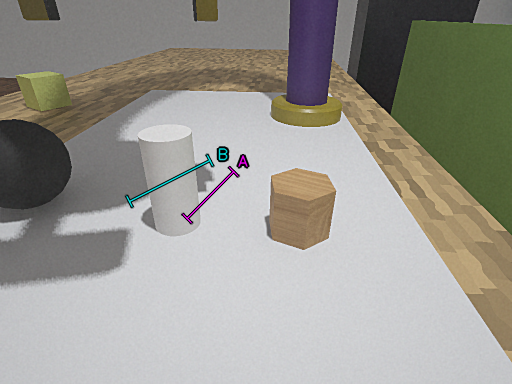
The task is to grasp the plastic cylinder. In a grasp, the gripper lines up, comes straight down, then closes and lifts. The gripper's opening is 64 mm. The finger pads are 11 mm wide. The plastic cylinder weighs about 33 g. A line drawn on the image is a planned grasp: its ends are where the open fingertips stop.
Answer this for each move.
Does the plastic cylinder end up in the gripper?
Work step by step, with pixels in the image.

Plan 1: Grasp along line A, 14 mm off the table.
Open fingertips: (187, 218) and (233, 171)
Way in: clear.
The fingers overlap it by 45 mm from their tips.
They only catch its edge, so the first finger pushes it aside.
Answer: No
